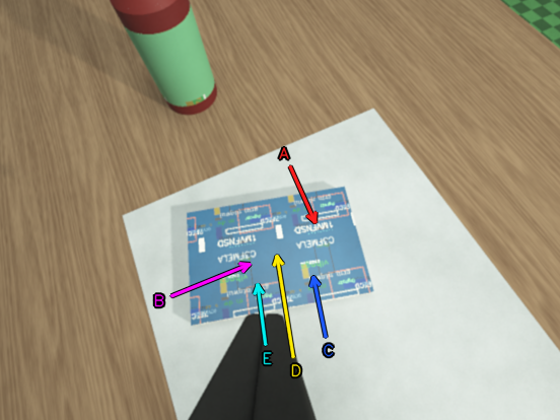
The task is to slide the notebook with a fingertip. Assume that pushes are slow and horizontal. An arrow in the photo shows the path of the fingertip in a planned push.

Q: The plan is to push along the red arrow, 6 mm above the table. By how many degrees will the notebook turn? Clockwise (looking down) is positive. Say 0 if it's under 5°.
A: 20

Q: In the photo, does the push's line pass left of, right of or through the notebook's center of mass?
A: Right of it

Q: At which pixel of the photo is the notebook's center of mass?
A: (274, 251)

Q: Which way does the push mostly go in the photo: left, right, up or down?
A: down
